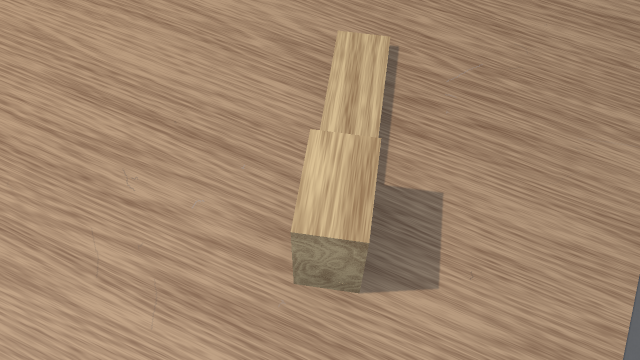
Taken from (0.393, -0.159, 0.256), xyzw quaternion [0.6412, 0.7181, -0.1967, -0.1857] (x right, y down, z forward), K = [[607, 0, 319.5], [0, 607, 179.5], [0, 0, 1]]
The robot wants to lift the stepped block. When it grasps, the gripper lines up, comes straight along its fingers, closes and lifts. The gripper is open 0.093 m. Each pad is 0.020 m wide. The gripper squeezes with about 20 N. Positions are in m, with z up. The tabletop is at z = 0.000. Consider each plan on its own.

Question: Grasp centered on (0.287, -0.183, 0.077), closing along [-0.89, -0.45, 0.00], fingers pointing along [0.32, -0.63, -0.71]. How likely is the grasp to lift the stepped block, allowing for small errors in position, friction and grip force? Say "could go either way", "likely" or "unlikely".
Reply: unlikely

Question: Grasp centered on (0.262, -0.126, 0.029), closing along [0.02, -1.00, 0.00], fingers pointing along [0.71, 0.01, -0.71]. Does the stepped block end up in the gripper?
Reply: No.

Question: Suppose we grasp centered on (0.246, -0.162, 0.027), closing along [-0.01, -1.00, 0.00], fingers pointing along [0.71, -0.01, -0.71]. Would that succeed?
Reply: Yes

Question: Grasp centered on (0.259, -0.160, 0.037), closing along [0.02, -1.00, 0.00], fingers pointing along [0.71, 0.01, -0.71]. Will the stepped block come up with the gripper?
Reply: Yes.

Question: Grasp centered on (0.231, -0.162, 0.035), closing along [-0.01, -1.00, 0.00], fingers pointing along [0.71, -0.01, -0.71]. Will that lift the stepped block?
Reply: No.

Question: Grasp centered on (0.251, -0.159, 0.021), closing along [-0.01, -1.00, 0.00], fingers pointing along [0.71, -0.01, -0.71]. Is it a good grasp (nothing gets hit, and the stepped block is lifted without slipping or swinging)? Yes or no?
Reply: Yes

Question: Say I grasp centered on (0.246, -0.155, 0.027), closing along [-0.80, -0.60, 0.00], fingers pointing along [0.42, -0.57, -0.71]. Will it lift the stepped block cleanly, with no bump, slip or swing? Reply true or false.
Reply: false

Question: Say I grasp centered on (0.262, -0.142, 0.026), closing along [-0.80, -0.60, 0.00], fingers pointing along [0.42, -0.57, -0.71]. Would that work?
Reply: No

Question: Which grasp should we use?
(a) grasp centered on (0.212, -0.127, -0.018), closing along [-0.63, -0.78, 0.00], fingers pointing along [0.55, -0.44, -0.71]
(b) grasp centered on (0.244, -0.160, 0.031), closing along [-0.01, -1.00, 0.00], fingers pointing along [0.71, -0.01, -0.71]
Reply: (b)

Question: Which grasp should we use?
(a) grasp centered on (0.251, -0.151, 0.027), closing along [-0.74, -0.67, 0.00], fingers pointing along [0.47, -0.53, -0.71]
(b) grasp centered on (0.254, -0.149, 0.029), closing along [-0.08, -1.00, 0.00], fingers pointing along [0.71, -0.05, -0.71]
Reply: (b)

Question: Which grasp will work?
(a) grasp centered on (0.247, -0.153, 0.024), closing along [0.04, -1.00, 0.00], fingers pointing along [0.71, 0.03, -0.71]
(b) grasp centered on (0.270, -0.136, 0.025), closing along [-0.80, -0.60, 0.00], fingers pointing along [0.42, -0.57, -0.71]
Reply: (a)
